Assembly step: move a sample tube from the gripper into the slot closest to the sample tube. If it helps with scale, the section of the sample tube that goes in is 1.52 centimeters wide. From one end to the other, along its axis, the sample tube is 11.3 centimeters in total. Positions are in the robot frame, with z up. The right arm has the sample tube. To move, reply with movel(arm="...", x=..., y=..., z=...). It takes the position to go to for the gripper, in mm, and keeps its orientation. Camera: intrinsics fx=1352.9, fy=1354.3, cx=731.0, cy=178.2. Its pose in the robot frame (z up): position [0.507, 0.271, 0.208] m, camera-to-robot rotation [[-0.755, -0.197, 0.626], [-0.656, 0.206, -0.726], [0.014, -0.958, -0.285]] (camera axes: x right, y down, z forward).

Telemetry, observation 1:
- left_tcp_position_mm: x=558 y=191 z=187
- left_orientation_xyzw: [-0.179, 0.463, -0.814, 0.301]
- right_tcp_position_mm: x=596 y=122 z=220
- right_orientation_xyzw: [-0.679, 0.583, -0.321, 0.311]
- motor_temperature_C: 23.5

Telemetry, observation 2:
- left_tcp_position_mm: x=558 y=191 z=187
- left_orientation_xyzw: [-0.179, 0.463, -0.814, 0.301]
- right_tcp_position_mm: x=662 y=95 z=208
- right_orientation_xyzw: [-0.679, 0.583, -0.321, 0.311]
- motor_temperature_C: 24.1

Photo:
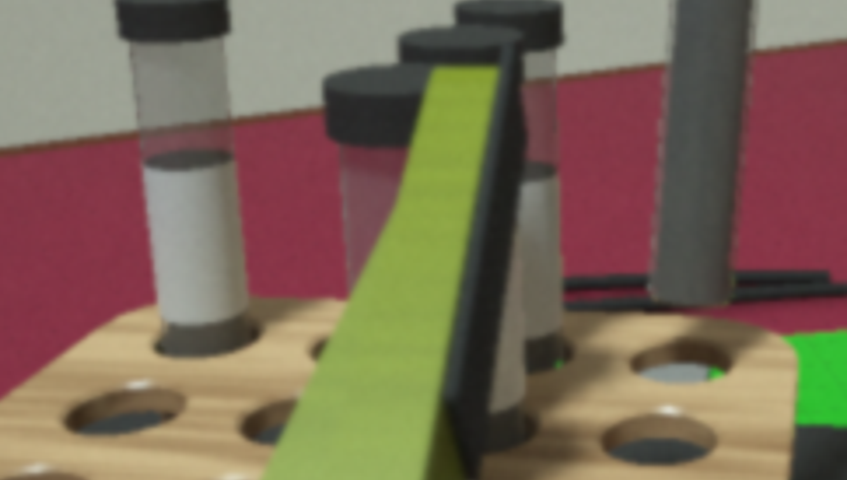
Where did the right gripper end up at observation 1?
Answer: x=596 y=122 z=220
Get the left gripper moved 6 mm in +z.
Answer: movel(arm="left", x=558, y=191, z=193)
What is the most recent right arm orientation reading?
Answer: [-0.679, 0.583, -0.321, 0.311]
